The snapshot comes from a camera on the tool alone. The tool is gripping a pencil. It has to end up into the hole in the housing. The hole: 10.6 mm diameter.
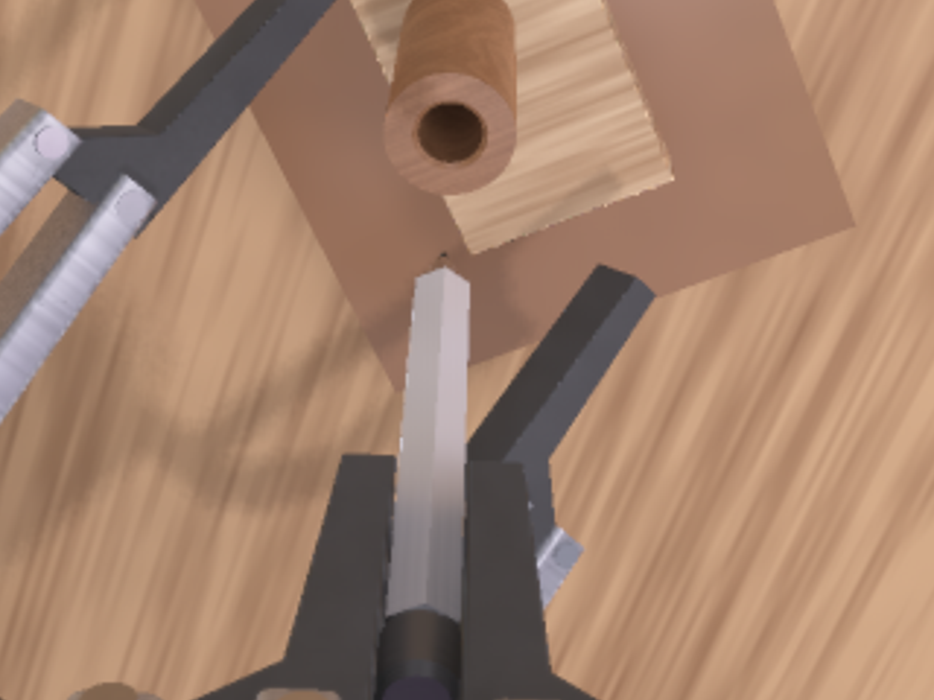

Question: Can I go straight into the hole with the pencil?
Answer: Yes. It's lined up and straight, so guide it straight in.

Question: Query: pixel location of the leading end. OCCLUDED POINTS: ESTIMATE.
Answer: x=443, y=254

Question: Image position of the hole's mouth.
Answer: x=450, y=135

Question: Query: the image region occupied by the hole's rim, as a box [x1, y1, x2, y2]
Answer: [417, 105, 482, 164]

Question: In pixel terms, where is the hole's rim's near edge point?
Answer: x=452, y=105

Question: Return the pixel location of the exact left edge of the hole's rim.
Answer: x=417, y=132

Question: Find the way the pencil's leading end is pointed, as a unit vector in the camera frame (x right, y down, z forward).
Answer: [-0.05, -0.39, 0.92]

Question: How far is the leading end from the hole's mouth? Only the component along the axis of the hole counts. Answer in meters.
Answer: 0.0422 m

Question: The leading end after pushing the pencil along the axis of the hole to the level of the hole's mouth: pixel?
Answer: x=453, y=136
